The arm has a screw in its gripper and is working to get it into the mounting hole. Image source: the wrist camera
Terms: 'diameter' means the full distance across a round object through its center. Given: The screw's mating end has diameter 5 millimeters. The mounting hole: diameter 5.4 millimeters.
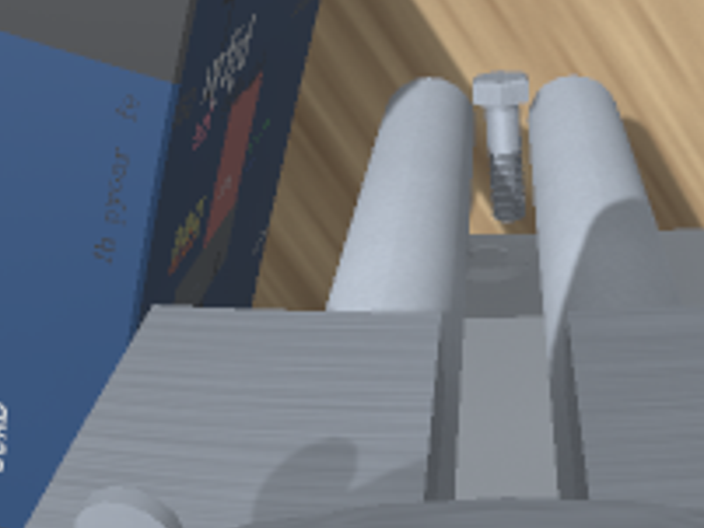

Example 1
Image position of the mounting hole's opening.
[488, 252]
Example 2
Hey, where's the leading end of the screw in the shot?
[509, 216]
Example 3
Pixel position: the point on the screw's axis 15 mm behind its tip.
[502, 118]
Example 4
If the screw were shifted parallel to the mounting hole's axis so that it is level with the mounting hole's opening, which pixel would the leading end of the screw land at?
[509, 247]
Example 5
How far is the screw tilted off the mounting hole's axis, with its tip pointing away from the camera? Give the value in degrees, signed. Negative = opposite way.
0
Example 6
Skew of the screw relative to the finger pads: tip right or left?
Right
